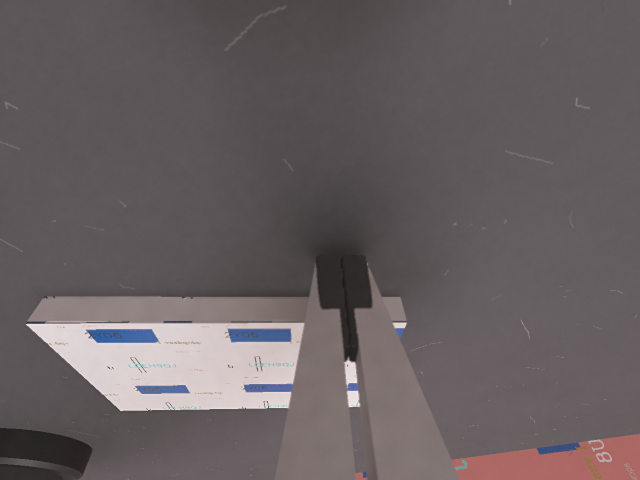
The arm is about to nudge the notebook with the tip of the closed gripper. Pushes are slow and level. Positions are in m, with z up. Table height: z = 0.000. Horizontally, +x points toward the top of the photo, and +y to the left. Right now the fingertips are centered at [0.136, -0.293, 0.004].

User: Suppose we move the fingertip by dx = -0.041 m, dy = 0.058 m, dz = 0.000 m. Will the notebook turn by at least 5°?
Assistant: Yes.
